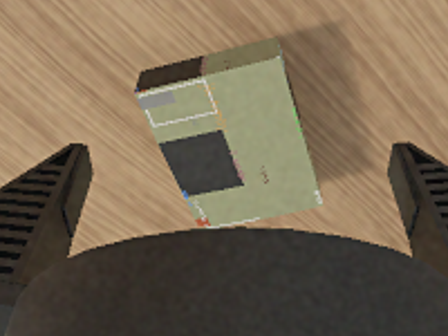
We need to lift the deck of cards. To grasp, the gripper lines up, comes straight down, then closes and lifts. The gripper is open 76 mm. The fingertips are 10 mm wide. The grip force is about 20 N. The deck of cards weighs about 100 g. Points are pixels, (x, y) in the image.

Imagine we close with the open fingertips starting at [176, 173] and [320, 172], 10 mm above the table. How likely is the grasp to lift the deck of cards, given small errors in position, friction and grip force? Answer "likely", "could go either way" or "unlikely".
could go either way
